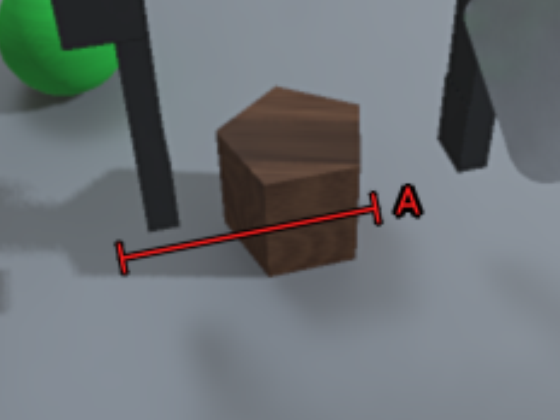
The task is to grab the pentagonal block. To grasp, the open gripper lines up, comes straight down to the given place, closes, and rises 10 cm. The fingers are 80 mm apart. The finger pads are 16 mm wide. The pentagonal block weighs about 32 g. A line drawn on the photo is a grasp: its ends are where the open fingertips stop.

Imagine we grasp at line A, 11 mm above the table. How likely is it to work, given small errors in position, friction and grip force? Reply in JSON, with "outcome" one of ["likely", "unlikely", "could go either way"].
{"outcome": "likely"}
